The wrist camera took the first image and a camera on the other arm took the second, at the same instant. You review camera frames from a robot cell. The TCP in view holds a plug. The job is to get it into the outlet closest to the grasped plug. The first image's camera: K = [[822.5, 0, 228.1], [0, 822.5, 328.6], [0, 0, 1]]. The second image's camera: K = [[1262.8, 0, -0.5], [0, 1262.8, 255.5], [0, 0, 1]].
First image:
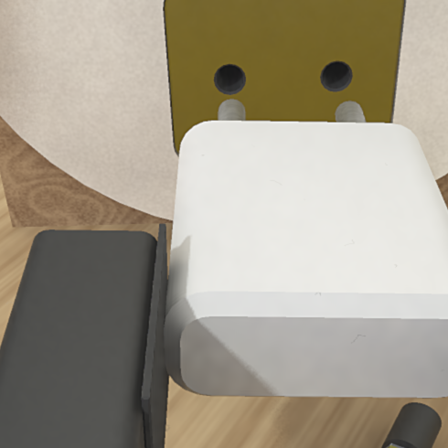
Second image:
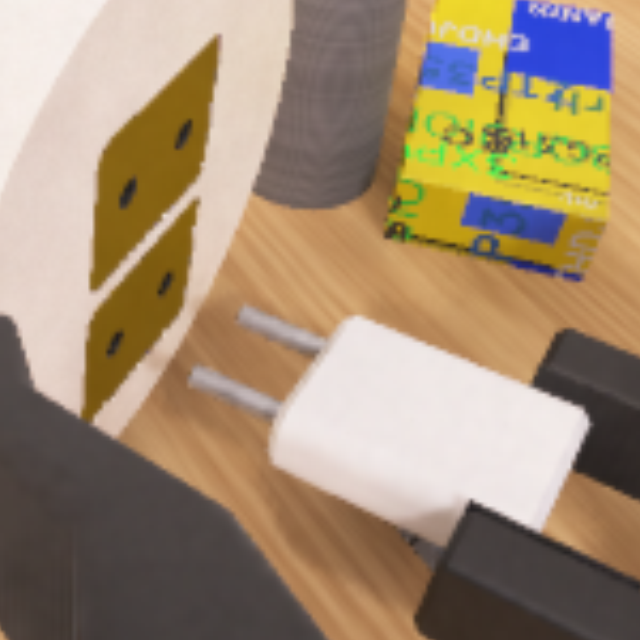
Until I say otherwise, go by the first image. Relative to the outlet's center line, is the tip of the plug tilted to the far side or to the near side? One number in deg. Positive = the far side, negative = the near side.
2
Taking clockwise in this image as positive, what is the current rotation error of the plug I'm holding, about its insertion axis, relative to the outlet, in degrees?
+3°
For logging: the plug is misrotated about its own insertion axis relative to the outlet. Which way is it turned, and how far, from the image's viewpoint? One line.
clockwise 3 degrees
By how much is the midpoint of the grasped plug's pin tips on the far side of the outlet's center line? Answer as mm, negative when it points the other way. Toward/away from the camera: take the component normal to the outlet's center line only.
-1
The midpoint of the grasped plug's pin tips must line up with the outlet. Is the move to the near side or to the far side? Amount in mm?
1 mm to the far side
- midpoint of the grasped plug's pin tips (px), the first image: x=290, y=111
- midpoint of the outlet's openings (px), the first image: x=283, y=78
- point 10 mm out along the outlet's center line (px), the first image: x=286, y=102
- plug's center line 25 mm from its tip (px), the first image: x=301, y=185
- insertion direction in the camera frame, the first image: [-0.01, -0.64, 0.77]
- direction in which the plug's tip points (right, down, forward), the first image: [-0.01, -0.62, 0.79]
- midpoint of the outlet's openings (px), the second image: x=141, y=313
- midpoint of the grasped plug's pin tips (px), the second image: x=216, y=343
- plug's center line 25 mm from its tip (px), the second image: x=343, y=400
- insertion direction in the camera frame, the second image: [-0.82, -0.39, 0.42]
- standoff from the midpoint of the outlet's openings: 16 mm
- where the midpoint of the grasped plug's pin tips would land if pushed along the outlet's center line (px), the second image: x=142, y=308
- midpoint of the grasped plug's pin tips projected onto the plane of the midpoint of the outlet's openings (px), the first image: x=284, y=72
